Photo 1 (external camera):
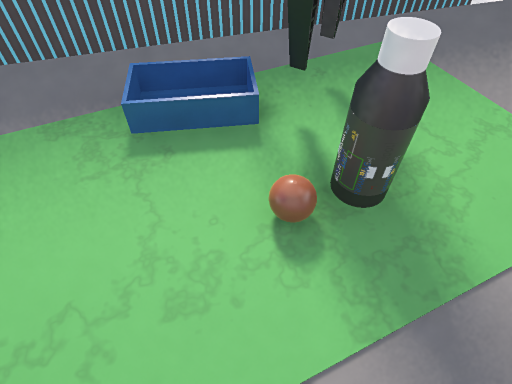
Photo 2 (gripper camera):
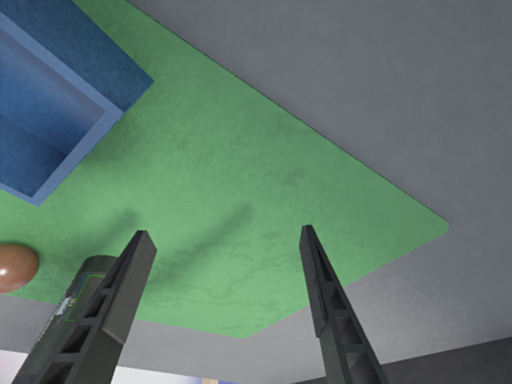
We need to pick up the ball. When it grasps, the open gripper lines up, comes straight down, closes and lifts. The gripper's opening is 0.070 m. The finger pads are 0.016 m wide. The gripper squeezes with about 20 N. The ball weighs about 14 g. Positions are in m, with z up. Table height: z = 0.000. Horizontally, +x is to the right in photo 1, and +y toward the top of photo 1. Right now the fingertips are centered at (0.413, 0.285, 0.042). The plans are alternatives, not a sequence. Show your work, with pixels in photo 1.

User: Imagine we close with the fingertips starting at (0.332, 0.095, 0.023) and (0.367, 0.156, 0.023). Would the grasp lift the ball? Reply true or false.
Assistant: Open fingertips: (224, 209) and (271, 150)
Their height above the table: 0.023 m
Way in: clear.
Between the pads: nothing. They close 0.010 m to the side of it.
Answer: false

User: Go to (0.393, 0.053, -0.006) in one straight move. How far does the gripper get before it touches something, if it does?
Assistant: Path of the gripper's tip: (313, 51) to (312, 284)
Height above the table: 0.042 m to -0.006 m
After 0.124 m, a finger hits the ball at (302, 182).
Answer: About 0.124 m

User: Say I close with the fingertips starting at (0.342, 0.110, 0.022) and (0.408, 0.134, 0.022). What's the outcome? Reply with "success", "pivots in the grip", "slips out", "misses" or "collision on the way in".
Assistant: Open fingertips: (240, 194) and (325, 171)
Their height above the table: 0.022 m
Way in: a finger hits the bottle at (359, 97).
Answer: collision on the way in
